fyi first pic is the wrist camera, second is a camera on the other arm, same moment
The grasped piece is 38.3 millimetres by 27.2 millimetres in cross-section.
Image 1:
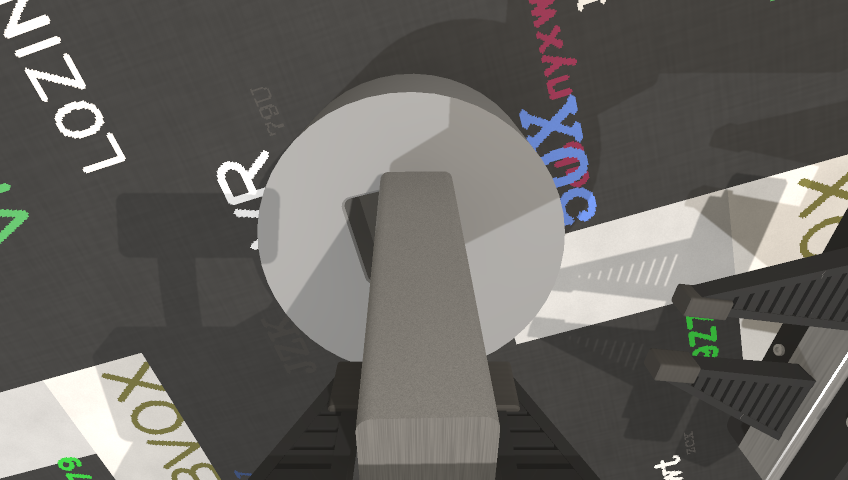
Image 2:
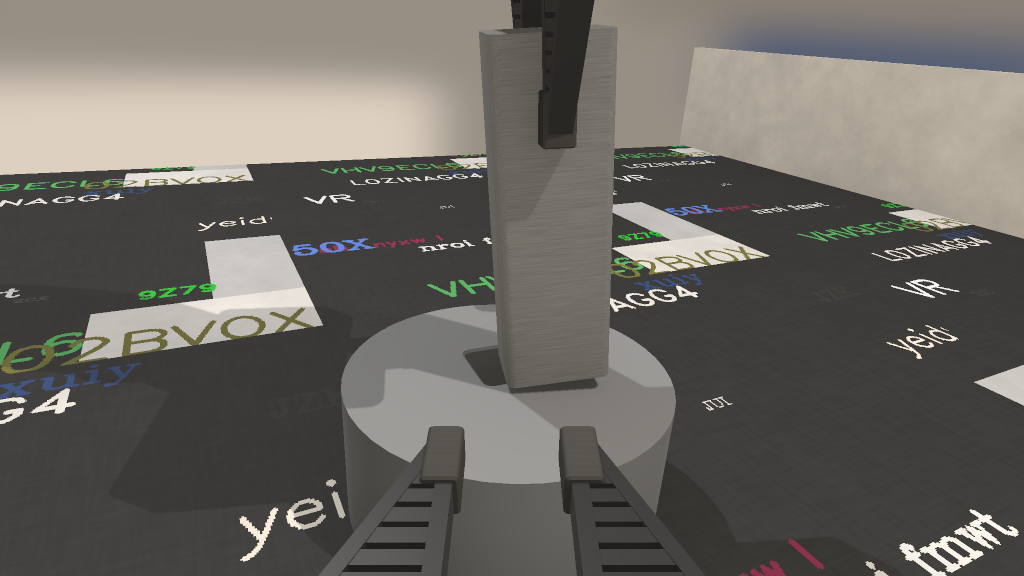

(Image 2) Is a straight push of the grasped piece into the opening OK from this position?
No. Swing the grasped piece's back end 5 degrees to the right and 3 degrees away from the viewer, pivoting on its tip. Roll it 14 degrees anticlockwise, as seen from its back end. Shift the grasped piece 13 mm to the left and 9 mm away from the viewer. Then guide it straight in.
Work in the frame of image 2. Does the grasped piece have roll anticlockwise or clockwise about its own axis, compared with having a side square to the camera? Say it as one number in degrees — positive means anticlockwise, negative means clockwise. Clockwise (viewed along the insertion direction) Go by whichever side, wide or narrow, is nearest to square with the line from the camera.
12
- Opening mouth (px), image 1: [388, 236]
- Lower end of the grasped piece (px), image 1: [416, 217]
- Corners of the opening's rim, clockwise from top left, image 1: [342, 201], [408, 184], [432, 269], [369, 284]
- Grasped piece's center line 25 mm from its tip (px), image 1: [417, 249]
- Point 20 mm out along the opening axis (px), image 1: [385, 257]
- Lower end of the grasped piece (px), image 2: [551, 362]
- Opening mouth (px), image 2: [519, 360]
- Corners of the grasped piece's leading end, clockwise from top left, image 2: [497, 351], [590, 339], [610, 375], [508, 389]
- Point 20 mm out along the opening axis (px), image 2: [522, 315]
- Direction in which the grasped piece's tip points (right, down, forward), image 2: [0.04, 0.90, 0.43]
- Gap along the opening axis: 5 mm
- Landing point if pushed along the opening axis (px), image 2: [550, 374]
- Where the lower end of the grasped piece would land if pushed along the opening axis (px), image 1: [416, 212]
